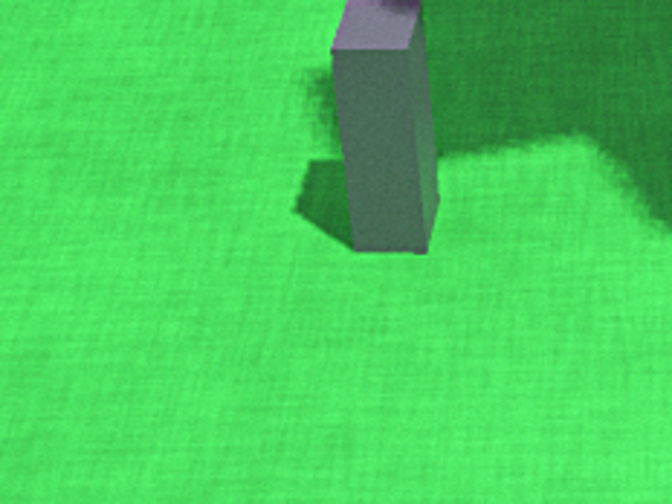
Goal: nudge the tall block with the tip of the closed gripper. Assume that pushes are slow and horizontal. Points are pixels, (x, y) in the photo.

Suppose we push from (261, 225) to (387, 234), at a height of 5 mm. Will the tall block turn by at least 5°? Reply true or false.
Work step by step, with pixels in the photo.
In the photo, it goes mostly right.
The center of mass is at (387, 128). Projected to the push's height, it's at (396, 211).
The push's line passes below the center of mass.
Pushing right, below the center of mass, turns it counterclockwise.
Answer: true
